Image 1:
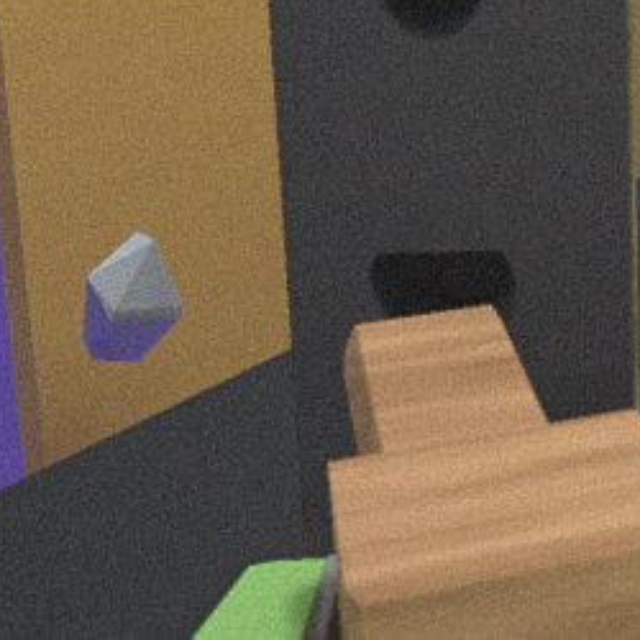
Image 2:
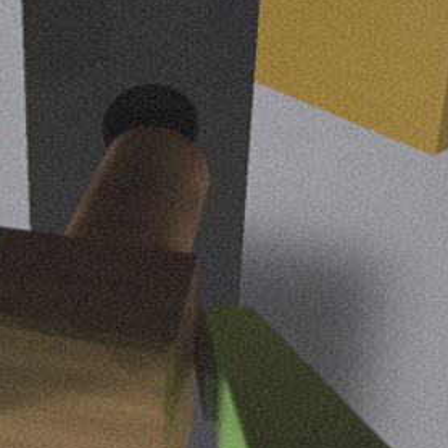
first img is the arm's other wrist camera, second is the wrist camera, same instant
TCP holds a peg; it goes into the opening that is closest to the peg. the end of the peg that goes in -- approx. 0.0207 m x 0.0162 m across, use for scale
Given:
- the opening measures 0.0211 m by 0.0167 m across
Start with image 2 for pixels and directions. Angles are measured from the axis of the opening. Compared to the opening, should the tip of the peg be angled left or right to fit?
Left.
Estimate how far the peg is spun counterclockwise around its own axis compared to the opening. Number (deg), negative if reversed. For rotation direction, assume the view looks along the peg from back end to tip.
1
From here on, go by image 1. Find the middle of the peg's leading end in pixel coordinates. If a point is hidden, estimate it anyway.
(425, 355)
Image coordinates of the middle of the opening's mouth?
(441, 293)
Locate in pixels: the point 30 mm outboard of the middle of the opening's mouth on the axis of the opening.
(412, 403)
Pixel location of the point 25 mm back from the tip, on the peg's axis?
(458, 460)
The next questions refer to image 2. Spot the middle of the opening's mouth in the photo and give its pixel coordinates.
(150, 128)
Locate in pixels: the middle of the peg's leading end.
(156, 171)
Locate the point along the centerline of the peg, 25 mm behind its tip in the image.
(127, 244)
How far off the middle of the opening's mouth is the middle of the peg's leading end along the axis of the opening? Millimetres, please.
18.3 mm
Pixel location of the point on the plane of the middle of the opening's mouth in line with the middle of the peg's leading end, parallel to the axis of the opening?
(150, 128)
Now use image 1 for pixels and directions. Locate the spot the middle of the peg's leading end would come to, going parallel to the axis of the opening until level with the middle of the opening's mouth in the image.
(441, 292)
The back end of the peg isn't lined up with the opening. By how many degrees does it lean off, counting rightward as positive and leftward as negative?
+15°
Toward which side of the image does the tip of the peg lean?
Left
